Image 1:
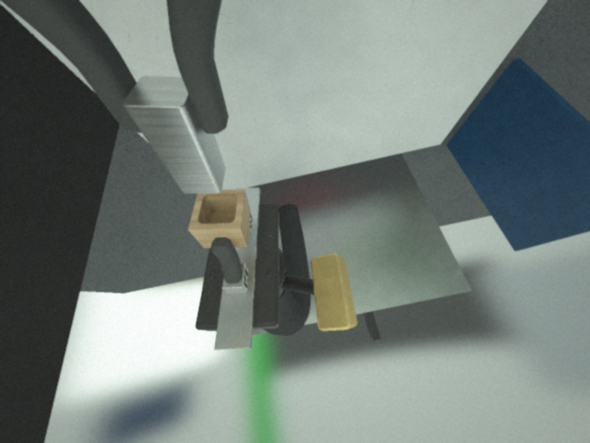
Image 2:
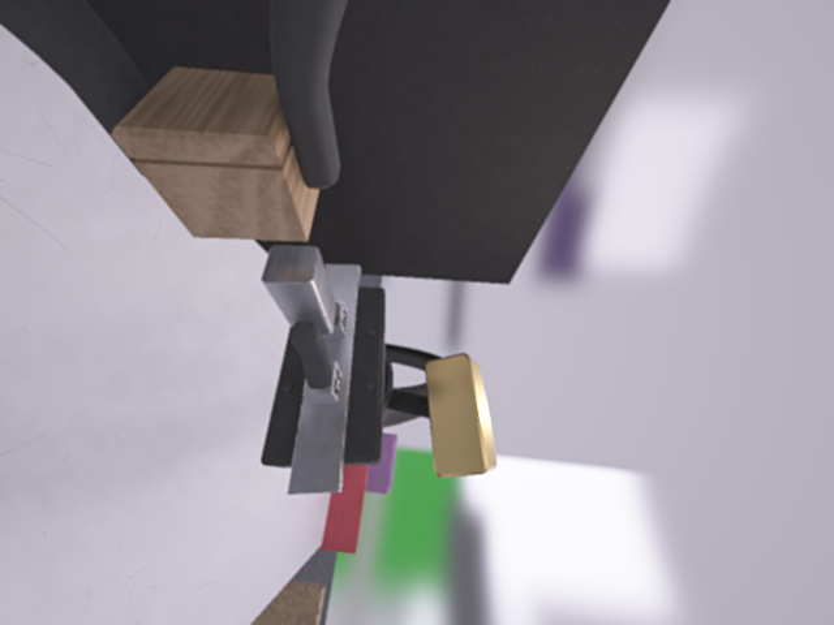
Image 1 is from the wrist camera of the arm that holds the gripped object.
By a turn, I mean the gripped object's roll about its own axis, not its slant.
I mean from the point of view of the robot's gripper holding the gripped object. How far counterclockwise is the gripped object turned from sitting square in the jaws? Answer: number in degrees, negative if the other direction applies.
0
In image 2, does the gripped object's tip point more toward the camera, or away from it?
toward
